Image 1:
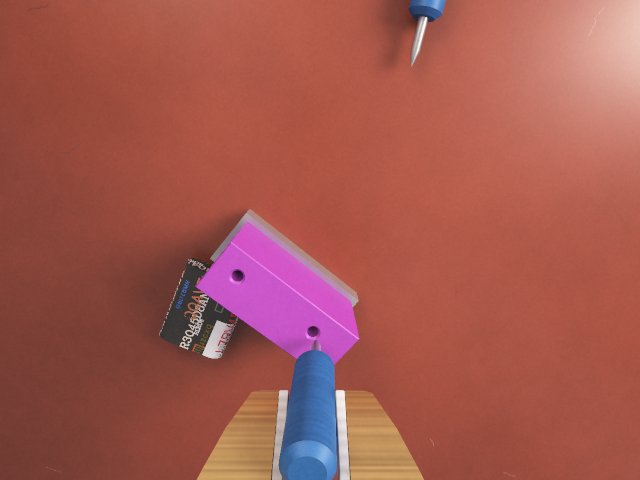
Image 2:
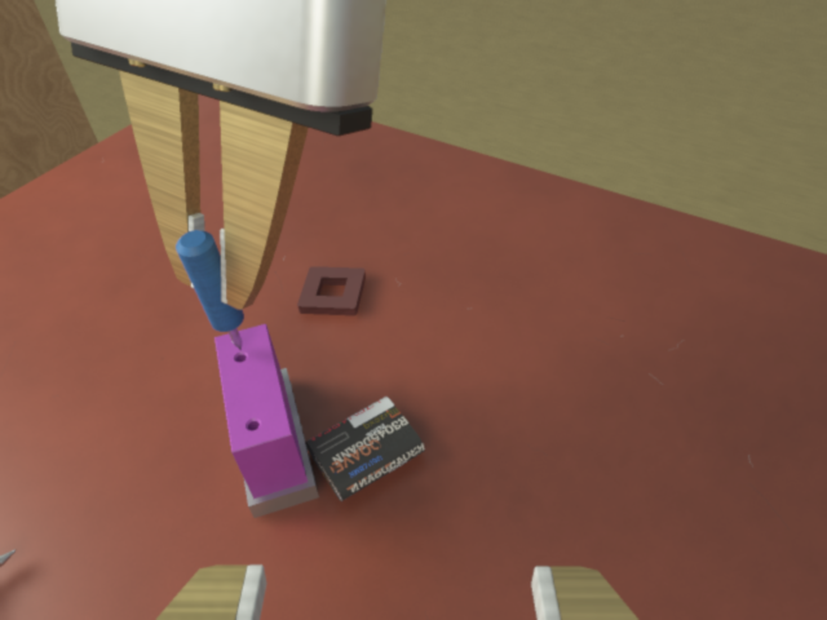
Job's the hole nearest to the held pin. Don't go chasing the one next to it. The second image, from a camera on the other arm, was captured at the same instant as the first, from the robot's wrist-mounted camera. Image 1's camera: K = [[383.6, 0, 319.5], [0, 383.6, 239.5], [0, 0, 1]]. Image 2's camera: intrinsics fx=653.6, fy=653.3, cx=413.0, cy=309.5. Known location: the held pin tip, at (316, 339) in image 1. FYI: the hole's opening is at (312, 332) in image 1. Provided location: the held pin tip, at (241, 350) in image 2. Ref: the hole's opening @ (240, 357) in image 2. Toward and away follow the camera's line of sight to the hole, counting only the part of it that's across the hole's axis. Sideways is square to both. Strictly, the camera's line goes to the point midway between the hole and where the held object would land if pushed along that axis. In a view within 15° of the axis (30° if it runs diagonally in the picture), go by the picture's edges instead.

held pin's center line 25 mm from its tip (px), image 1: (313, 380)
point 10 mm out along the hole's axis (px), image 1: (312, 348)
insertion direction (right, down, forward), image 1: [-0.01, -0.27, 0.96]
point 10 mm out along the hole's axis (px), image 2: (234, 339)
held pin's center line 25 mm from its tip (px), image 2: (222, 307)
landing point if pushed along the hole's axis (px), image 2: (241, 352)
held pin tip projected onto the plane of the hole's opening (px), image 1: (316, 338)

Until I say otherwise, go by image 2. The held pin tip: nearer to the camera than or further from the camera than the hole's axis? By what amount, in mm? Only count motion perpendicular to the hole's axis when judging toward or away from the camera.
further, 2.2 mm

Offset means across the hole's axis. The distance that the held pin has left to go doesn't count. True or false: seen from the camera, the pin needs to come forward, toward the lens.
True

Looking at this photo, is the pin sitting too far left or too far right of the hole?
It's sitting too far right.

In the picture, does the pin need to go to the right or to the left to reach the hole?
It needs to go to the left.

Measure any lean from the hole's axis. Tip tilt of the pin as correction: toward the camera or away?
As correction, the tip should be tilted 4° toward the camera.

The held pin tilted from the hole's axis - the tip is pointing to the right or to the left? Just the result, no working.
right

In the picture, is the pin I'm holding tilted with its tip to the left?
No
